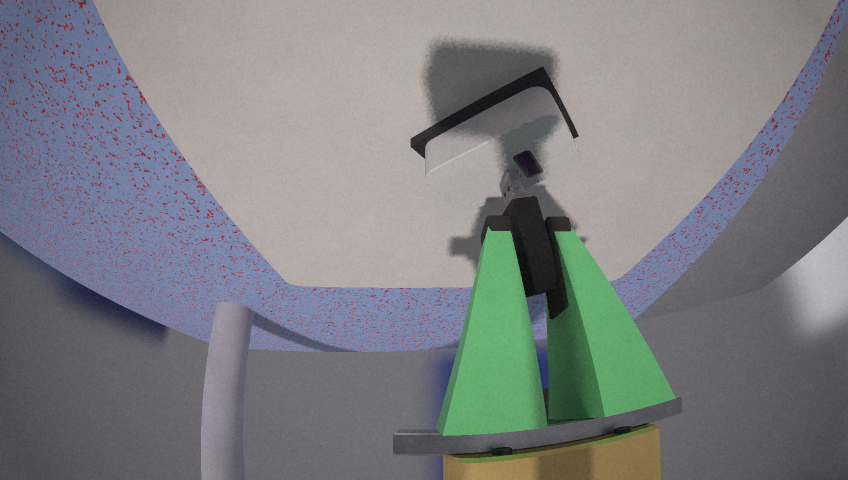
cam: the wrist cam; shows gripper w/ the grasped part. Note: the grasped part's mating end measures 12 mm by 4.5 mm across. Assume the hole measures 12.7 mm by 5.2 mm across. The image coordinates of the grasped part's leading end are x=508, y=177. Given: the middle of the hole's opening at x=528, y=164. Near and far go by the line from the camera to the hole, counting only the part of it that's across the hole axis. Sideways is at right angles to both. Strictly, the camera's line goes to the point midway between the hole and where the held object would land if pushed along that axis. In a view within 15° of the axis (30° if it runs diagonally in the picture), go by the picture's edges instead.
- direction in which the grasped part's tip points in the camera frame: [-0.17, -0.94, 0.29]
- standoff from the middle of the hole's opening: 2 mm
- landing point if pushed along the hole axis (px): x=507, y=173

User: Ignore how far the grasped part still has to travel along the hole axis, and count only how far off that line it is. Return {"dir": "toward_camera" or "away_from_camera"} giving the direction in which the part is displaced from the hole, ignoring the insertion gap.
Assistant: {"dir": "away_from_camera"}

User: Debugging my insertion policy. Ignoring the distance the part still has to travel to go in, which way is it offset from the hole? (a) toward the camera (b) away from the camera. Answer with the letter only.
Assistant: b

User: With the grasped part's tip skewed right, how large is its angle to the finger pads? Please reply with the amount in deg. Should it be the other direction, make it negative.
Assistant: -10

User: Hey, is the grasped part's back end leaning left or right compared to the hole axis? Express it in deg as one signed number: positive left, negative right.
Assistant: -4

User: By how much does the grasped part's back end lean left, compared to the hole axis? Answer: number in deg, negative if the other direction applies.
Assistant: -4

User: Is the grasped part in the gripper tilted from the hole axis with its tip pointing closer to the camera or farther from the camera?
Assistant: closer

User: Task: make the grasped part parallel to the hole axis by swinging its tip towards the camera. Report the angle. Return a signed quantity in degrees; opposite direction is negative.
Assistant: -16

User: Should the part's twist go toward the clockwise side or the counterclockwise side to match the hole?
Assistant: counterclockwise

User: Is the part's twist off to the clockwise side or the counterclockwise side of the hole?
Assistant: clockwise
